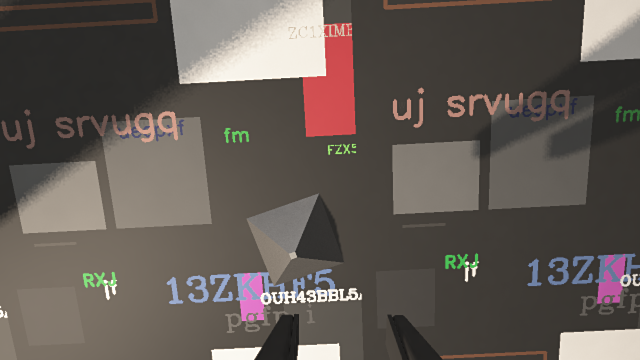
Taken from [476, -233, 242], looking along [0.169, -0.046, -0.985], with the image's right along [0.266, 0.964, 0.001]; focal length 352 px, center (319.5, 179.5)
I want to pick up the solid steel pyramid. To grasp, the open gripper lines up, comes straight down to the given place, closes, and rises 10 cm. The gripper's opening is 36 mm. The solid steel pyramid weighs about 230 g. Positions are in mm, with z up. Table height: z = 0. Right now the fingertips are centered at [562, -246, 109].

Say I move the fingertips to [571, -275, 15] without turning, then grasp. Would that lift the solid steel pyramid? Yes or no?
No

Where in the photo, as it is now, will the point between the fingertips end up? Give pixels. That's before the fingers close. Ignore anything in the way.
[297, 268]
